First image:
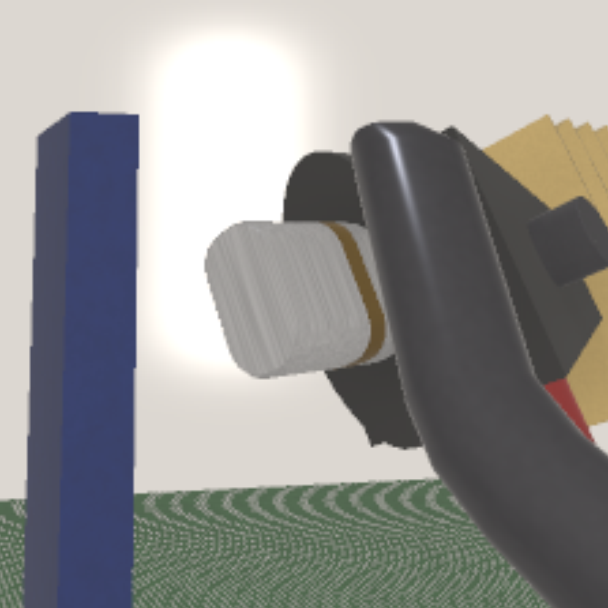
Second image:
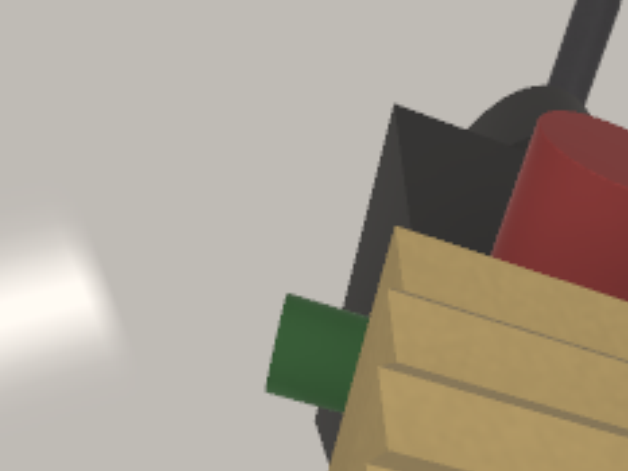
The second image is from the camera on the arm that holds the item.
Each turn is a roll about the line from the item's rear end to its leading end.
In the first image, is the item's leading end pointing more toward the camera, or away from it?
Toward
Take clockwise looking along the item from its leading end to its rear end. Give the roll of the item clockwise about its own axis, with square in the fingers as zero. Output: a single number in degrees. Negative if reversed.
-20
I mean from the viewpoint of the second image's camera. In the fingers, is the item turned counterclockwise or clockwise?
Clockwise
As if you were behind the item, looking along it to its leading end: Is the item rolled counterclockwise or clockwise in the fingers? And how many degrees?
Clockwise, 20°
